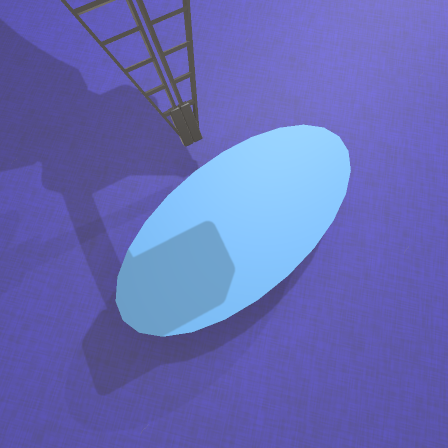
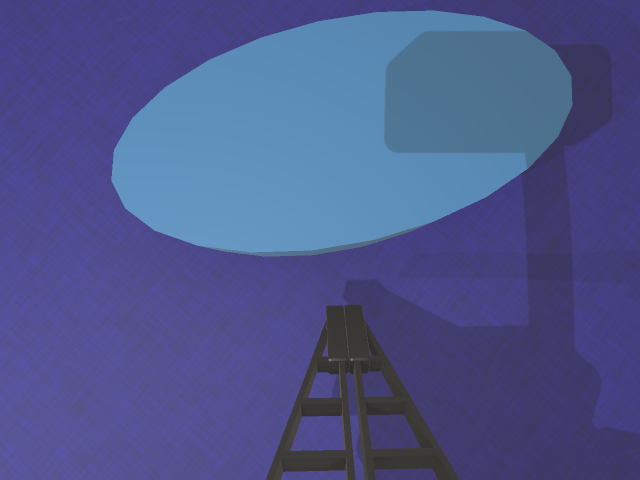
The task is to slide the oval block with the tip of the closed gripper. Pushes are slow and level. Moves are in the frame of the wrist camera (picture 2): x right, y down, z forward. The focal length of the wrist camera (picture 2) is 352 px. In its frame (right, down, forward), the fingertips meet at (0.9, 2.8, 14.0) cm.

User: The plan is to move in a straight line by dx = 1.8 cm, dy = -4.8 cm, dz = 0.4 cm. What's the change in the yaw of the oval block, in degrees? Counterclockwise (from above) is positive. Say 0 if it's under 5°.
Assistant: 12
